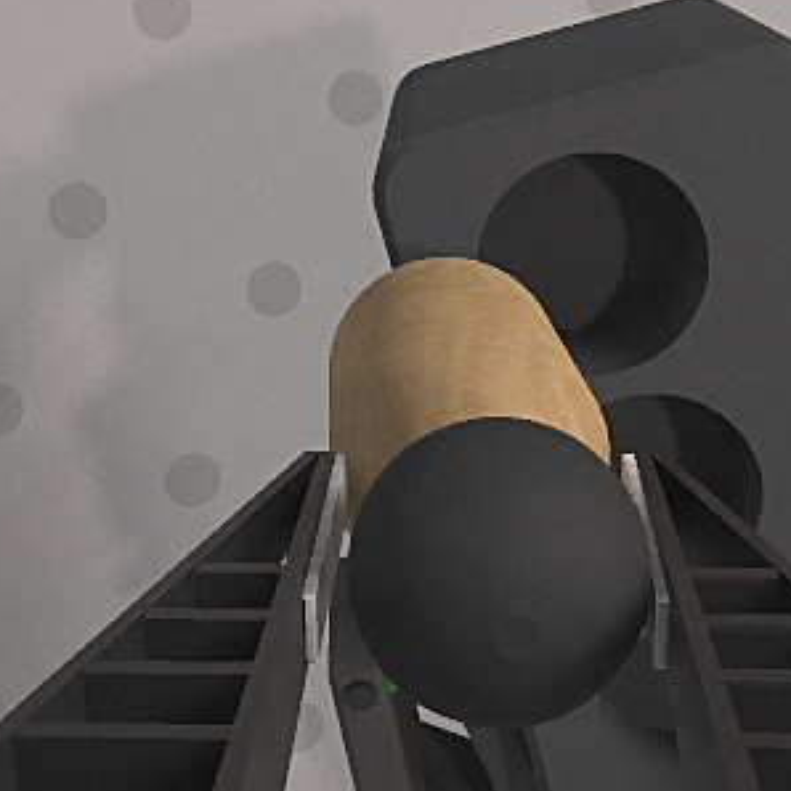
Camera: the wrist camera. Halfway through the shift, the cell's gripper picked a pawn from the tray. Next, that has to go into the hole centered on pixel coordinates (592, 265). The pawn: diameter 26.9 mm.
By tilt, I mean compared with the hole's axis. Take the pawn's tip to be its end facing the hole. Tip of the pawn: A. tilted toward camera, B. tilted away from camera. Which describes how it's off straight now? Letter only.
B

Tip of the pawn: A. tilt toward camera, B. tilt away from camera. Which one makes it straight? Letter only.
A

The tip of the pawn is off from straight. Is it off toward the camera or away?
away

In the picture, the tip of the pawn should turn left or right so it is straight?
right

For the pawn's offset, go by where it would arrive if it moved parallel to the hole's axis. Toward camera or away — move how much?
5.9 mm toward the camera.

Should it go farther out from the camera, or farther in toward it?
Farther in toward the camera, 5.9 mm.

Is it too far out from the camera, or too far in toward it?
Too far out from the camera, 5.9 mm.

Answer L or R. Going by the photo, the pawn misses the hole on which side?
L
